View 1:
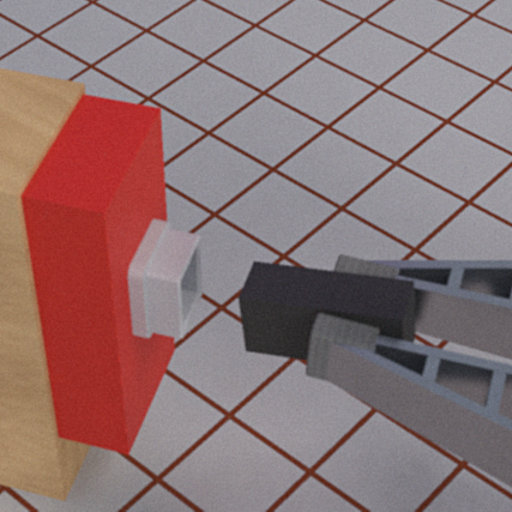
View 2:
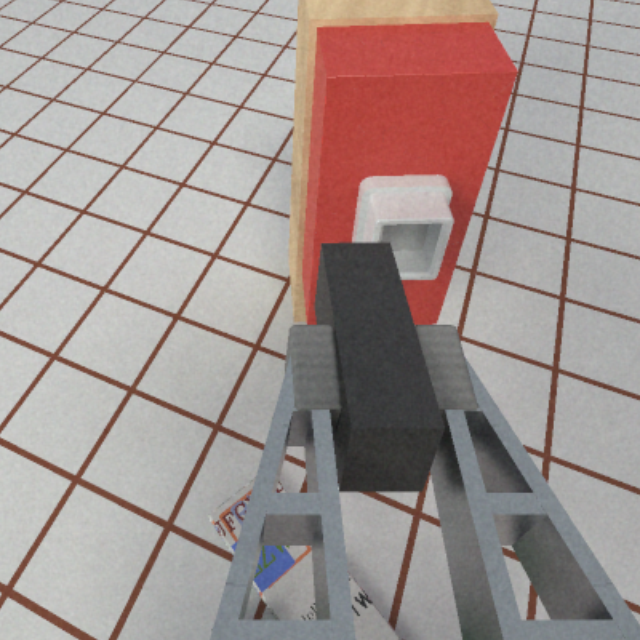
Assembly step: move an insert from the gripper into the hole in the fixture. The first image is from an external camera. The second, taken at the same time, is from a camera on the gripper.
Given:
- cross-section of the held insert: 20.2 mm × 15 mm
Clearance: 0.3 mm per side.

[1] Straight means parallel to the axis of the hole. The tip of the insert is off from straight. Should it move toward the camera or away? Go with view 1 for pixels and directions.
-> toward
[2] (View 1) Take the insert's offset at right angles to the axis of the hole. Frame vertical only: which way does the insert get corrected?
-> Toward the top
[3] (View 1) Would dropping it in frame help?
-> No
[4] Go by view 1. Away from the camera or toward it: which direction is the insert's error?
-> Toward the camera.
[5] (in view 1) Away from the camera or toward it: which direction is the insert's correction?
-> Away from the camera.
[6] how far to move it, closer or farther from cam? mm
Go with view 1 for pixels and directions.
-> farther, 29.5 mm
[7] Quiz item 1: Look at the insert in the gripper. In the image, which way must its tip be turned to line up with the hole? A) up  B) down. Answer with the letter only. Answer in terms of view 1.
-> A
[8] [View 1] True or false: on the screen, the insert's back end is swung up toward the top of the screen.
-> True
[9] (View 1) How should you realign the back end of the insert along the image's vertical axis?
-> Tilt it down
